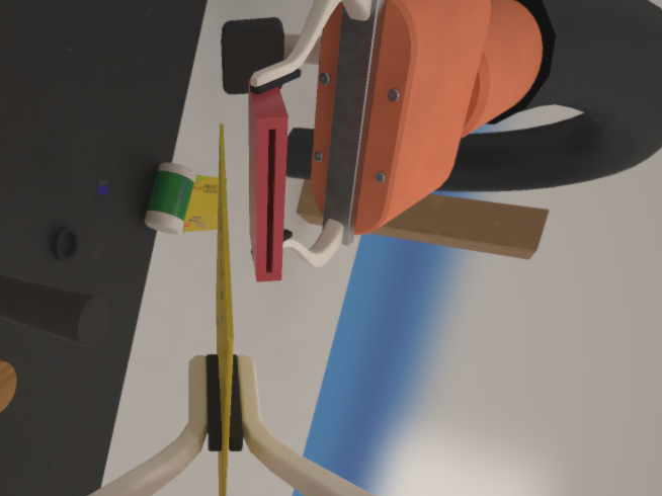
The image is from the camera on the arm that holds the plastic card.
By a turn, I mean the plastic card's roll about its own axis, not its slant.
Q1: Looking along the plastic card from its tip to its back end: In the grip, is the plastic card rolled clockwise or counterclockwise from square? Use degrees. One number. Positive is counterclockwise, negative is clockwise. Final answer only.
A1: 0
